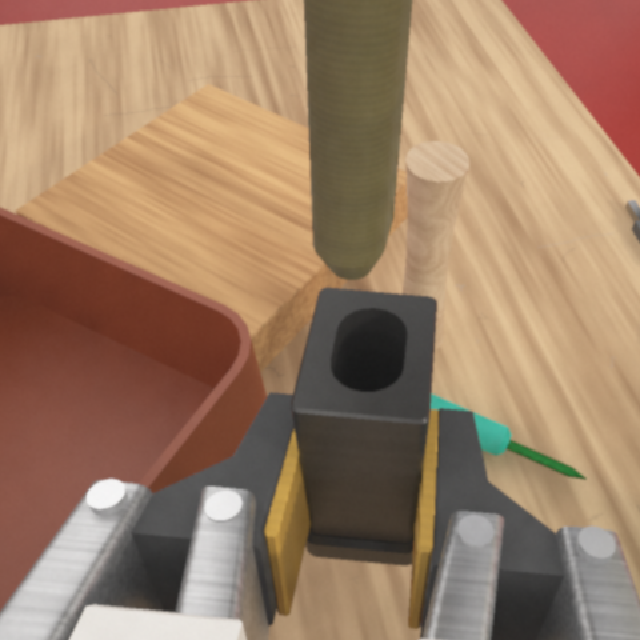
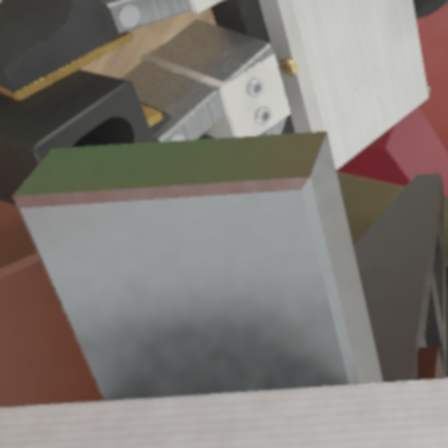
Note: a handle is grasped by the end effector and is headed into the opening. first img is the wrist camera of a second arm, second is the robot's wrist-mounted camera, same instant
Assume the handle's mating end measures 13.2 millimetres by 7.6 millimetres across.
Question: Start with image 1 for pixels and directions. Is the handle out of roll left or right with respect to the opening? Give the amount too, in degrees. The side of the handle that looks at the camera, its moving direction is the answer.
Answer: Left, 4 degrees

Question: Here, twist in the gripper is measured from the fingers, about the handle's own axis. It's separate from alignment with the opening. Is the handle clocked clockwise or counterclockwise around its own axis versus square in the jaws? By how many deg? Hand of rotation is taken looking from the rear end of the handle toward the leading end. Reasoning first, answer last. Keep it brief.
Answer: Across its leading end, its midline runs from (334, 253) to (373, 260)
Square in the fingers, that would run from (334, 253) to (373, 260)
So it's rolled about 0°
So: 0 degrees

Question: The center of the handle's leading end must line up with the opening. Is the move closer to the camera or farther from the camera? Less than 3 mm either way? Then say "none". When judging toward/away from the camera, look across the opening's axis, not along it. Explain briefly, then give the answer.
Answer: Image 1: leading end at (354, 257), opening at (369, 347)
Image 2: leading end at (184, 169), opening at (101, 150)
Let g be the gap along the axis, d the offset away from image 1's camera, and s the offset to the right in image 1
s ≈ -1.8 mm
In image 1 it looks 10.2 mm out along the axis: 0.67 g + 0.74 d + 0.01 s = 10.2
In image 2 it looks 14.1 mm out along the axis: 0.7 g - 0.41 d - 0.59 s = 14.1
Solving: g = 17.5 mm, d = -2.0 mm
So: none

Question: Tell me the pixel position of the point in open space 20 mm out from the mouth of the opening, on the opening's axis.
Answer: (370, 228)

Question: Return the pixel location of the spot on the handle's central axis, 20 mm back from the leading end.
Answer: (359, 78)

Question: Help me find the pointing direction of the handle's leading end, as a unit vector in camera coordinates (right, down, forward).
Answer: [-0.08, 0.64, 0.77]

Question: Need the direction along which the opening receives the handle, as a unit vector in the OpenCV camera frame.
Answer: [-0.04, 0.64, 0.77]

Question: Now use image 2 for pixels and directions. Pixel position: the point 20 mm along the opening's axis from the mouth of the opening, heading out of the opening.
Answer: (184, 172)

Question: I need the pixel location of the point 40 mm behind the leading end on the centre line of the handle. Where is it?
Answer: (365, 212)

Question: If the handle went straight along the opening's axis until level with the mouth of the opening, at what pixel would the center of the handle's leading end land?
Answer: (113, 150)

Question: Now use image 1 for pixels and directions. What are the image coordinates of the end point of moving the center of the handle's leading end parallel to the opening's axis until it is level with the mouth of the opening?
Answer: (356, 358)
